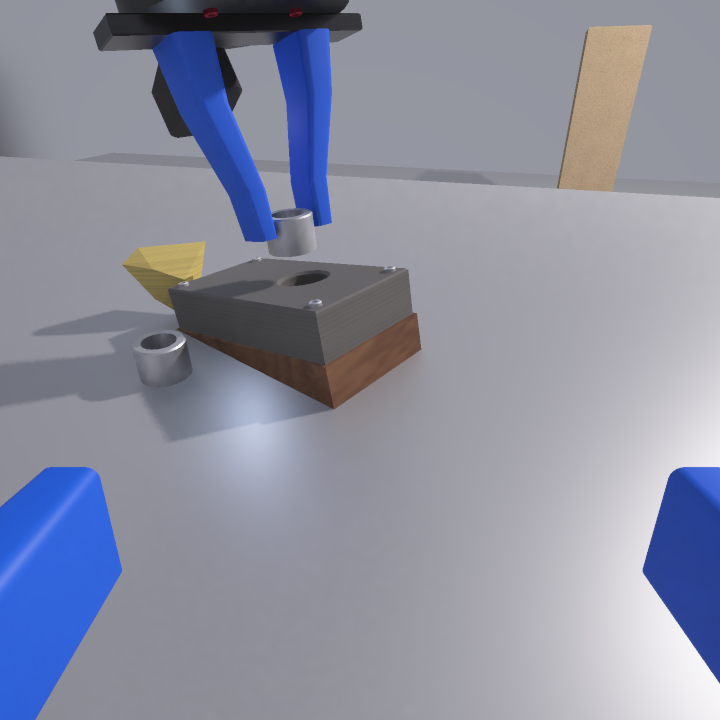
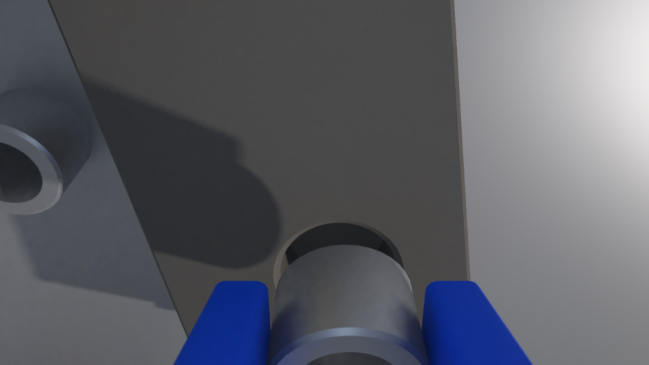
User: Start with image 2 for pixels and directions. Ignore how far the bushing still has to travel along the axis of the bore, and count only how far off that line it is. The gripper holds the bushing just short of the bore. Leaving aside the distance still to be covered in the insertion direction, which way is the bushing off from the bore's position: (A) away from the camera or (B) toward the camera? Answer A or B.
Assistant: B
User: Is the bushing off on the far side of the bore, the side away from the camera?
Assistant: No
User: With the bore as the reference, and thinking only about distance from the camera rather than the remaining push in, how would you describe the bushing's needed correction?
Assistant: Further from the camera
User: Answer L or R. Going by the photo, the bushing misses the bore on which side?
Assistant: R
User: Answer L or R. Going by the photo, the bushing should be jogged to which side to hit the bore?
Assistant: L
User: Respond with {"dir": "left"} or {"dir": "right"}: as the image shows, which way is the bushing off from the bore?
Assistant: {"dir": "right"}
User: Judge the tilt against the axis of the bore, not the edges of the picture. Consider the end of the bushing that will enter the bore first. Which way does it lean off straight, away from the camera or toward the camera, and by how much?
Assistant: Toward the camera, 6°
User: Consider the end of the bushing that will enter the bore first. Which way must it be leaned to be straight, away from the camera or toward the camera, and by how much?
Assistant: Away from the camera, 6°
